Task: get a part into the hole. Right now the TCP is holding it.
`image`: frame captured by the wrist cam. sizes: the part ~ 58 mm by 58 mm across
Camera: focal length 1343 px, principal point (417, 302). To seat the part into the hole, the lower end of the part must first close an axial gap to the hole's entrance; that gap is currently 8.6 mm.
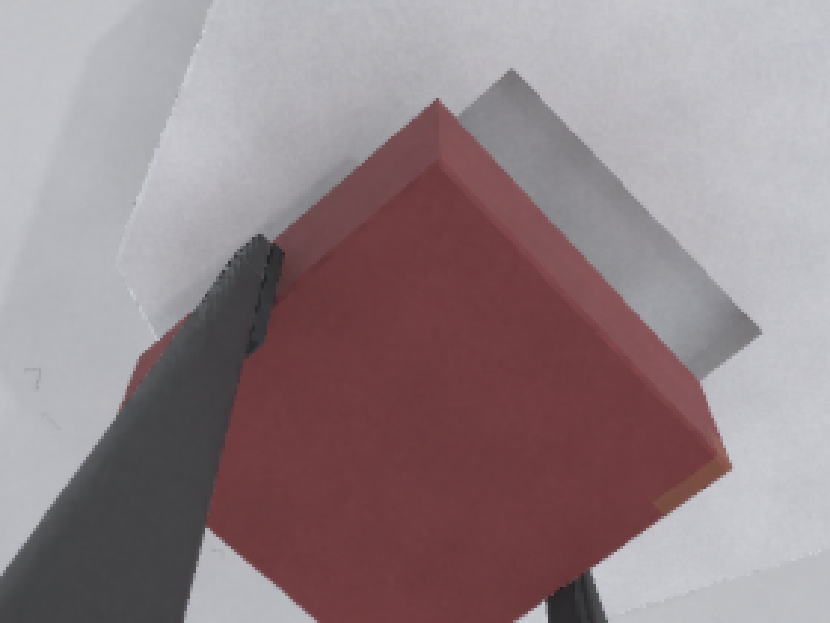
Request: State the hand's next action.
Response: Swing the part's rear end 3° away from the camera, pivoting on its leading end. Shift the part 0.0117 m right. Then guide it straight in.
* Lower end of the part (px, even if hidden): (421, 366)
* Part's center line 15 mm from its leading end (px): (421, 418)
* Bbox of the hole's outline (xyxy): [221, 67, 763, 547]
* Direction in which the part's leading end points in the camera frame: [0.00, -0.43, 0.90]
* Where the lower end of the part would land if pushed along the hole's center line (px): (419, 337)
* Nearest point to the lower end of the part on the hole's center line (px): (500, 358)
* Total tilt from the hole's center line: 3°
